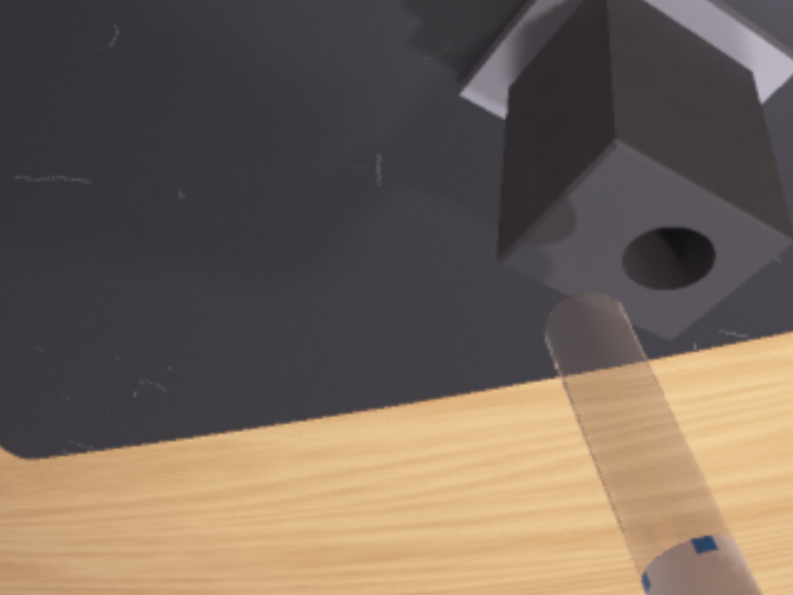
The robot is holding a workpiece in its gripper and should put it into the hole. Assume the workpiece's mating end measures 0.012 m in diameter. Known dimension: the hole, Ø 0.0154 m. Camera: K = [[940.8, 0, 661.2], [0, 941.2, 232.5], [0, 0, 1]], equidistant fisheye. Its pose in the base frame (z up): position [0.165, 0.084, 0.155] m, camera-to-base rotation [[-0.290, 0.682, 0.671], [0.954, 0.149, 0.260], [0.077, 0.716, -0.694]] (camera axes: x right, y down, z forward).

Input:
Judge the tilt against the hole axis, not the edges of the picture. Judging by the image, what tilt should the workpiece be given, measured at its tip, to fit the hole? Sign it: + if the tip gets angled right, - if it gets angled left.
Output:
15.7°
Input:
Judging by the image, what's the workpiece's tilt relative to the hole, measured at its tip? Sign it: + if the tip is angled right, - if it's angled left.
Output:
-15.7°
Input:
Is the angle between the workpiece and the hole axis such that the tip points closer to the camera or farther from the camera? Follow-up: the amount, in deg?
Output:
farther, 6.0°
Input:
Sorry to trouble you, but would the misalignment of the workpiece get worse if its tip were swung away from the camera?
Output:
Yes
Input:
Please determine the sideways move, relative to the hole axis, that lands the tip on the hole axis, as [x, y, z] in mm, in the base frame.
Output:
[2.7, 15.5, 0.0]
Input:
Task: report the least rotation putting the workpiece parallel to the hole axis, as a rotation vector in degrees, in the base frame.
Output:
[13, 10, 0]
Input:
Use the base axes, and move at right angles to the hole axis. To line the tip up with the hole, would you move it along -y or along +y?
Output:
+y
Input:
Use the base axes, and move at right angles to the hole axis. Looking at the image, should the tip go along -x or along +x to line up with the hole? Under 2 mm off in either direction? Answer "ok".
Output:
+x
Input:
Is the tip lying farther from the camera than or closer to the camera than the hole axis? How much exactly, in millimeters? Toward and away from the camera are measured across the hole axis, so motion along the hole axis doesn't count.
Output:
closer, 7.4 mm
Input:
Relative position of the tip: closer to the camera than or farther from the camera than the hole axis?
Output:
closer
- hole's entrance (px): [669, 259]
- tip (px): [582, 320]
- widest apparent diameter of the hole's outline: 94 px
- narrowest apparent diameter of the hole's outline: 63 px
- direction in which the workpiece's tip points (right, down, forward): [-0.34, -0.60, 0.73]
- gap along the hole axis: 17.5 mm
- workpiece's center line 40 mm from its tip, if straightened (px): [592, 577]
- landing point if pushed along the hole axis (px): [580, 233]
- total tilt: 16.8°
